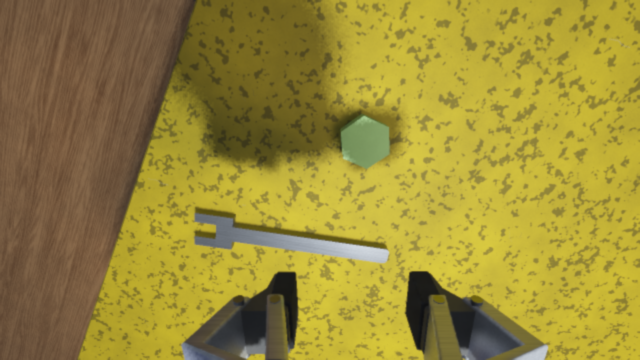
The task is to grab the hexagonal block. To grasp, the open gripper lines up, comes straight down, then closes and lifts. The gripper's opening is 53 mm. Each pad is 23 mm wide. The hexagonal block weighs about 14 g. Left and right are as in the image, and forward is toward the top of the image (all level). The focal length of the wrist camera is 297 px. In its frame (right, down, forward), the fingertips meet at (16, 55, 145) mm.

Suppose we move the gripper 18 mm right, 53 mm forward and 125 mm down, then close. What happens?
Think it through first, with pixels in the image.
Open fingertips: (332, 135) and (397, 133)
Their height above the table: 3 mm
Way in: clear.
The fingers overlap it by 10 mm from their tips.
Width at the pads: 37 mm
Once gripped, the pads press on it head-on.
Weight: about 14 g
Center of mass: (364, 141), 5 mm horizontally from the middle of where it's gripped
The pads can hold that.
Answer: It's held firmly, and lifts cleanly.

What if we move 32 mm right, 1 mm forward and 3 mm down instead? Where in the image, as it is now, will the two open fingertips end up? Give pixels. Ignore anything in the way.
(361, 287) and (470, 287)

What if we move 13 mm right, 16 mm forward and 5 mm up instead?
(324, 273) and (442, 272)

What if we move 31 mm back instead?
(299, 341) and (400, 341)
